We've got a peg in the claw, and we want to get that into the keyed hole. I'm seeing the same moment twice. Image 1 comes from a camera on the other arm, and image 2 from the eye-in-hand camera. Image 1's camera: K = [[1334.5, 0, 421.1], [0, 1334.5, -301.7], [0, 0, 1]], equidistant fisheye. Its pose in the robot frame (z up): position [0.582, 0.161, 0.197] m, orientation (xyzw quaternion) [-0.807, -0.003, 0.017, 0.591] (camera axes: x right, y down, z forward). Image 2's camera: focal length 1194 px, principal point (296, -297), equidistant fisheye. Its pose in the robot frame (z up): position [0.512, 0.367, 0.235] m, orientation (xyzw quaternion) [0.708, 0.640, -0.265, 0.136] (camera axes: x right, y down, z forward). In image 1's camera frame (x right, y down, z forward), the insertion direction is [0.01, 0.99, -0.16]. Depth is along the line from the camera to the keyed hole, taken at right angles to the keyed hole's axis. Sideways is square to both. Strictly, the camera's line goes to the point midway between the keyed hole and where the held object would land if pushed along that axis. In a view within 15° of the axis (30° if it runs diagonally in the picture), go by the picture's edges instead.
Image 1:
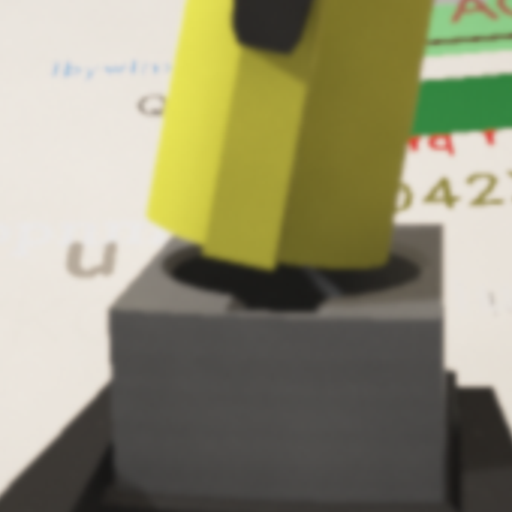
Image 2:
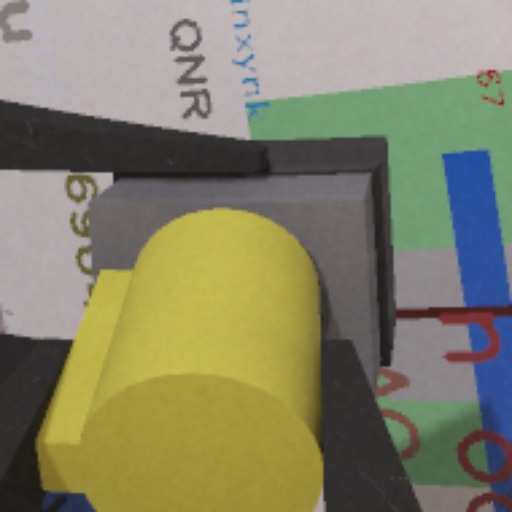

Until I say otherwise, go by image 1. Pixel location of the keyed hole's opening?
(295, 263)
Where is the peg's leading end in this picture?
(266, 237)
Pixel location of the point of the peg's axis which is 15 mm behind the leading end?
(291, 99)
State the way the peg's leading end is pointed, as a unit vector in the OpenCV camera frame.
[-0.18, 0.95, -0.25]
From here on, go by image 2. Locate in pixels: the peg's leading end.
(225, 292)
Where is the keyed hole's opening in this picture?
(229, 306)
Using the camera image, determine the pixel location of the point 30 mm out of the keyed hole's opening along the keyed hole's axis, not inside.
(186, 379)
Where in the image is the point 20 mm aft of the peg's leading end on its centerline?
(215, 363)
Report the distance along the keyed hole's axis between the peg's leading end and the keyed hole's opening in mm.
2.8 mm
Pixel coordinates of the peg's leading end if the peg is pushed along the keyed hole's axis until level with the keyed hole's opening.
(228, 286)
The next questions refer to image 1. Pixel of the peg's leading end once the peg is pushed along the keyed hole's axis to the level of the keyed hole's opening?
(266, 262)
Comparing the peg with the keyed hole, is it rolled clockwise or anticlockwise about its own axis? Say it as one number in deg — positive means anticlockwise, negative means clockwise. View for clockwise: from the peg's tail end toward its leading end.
-2
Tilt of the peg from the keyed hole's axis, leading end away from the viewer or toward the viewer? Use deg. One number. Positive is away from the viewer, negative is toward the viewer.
-4
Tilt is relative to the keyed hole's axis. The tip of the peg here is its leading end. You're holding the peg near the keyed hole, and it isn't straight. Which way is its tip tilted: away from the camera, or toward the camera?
toward
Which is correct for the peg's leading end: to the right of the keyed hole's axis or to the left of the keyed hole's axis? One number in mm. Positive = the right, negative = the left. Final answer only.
-3.0
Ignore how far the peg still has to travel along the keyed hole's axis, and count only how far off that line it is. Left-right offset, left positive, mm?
3.0 mm
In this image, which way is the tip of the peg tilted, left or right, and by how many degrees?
Left, 11 degrees
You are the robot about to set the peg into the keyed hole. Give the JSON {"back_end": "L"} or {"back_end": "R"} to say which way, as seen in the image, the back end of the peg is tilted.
{"back_end": "R"}
